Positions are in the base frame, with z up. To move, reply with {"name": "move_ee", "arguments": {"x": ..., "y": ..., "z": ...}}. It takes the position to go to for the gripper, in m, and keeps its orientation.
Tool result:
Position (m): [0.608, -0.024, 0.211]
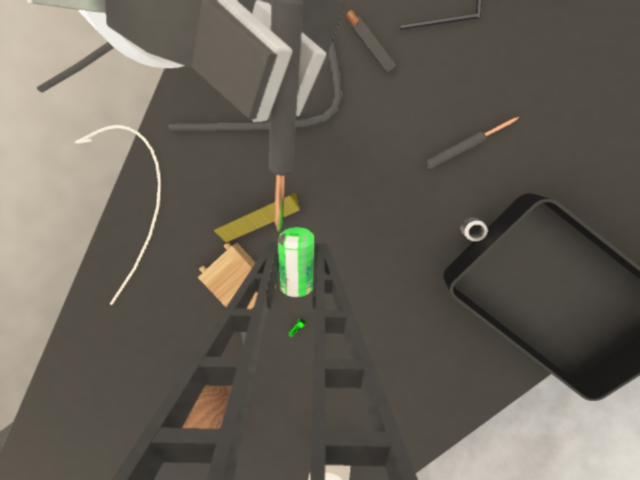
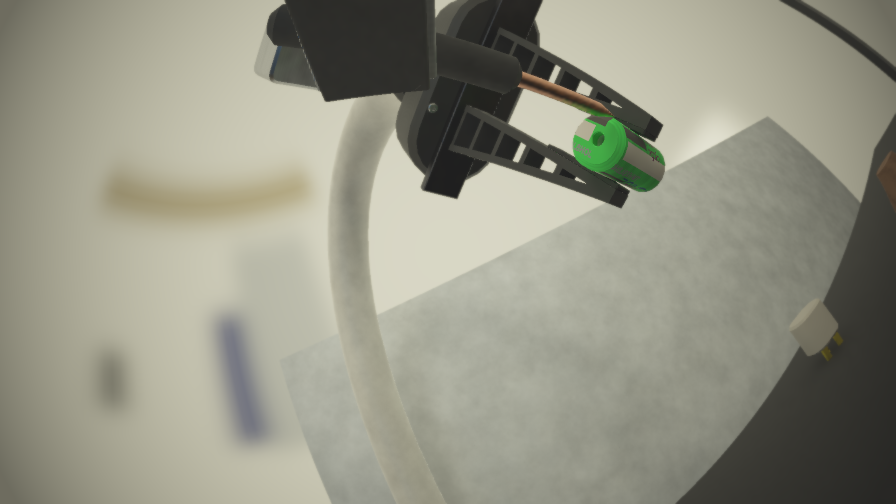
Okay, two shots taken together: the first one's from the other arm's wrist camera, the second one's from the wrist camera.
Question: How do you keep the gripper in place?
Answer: {"name": "move_ee", "arguments": {"x": 0.608, "y": -0.024, "z": 0.211}}
